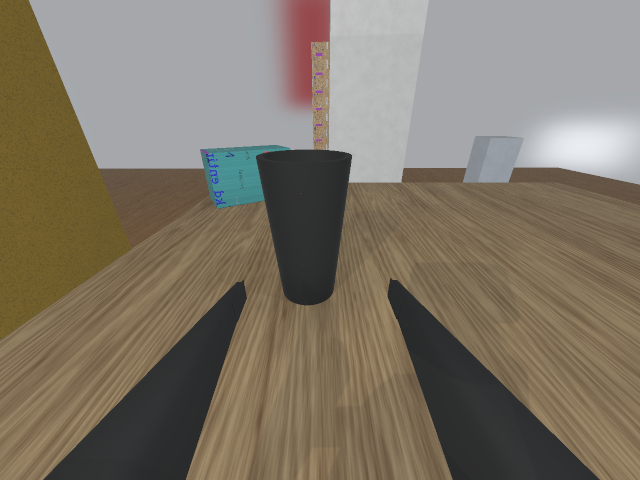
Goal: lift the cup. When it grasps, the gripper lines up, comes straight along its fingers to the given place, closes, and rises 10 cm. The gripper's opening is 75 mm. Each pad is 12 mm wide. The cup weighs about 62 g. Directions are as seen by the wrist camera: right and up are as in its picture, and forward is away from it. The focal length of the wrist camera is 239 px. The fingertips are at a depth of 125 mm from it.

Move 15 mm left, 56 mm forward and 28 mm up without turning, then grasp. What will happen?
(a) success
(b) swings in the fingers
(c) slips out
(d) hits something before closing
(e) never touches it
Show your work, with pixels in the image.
Open fingertips: (248, 236) and (347, 235)
Their height above the table: 55 mm
Way in: clear.
The fingers overlap it by 20 mm from their tips.
Width at the pads: 51 mm
Once gripped, the pads press on it about 20° from head-on.
Weight: about 62 g
Center of mass: (306, 231)
The pads can hold that.
Answer: a

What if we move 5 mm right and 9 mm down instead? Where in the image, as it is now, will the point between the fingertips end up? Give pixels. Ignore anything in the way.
(326, 305)

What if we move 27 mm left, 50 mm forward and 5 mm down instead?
(280, 281)
